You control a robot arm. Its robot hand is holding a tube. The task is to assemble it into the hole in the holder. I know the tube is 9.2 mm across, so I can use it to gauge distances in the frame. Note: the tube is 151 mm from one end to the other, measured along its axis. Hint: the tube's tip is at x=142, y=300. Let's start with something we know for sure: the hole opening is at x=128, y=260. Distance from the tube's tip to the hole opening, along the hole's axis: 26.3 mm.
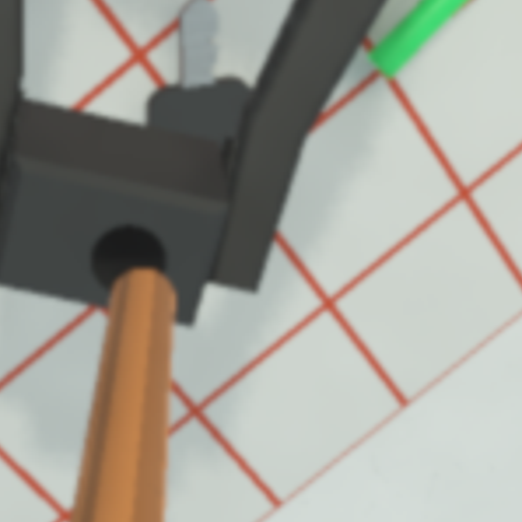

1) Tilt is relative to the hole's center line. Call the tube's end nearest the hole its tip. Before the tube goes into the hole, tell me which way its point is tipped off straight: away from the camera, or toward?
Away
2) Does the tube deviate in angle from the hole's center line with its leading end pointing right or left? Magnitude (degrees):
right, 2 deg
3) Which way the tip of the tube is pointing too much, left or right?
It points too much to the right.
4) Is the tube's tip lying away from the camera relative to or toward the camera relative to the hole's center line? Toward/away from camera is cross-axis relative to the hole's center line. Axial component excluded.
toward
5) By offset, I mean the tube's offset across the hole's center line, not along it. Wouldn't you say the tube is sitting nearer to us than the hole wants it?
Yes
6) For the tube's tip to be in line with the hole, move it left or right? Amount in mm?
left, 2.0 mm
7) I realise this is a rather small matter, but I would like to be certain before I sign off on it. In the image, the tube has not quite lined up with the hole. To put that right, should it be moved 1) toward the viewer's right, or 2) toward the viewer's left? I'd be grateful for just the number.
2
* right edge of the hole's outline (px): x=166, y=259
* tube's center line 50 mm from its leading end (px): x=130, y=409
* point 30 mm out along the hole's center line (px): x=130, y=341
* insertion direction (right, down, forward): [0.00, -0.49, 0.87]
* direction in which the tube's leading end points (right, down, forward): [0.05, -0.34, 0.94]
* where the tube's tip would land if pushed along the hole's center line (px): x=139, y=232
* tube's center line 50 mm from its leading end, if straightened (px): x=150, y=473
